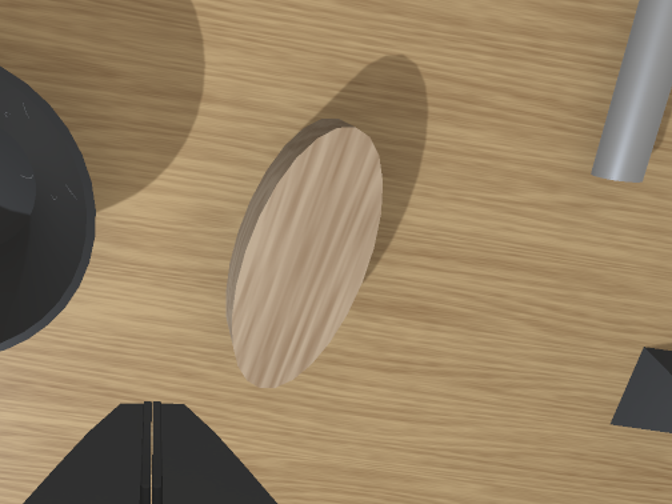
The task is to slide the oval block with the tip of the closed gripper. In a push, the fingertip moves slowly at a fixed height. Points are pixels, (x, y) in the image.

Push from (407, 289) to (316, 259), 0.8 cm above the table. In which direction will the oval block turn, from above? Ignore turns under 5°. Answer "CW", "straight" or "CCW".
straight

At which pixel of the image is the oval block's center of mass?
(298, 255)
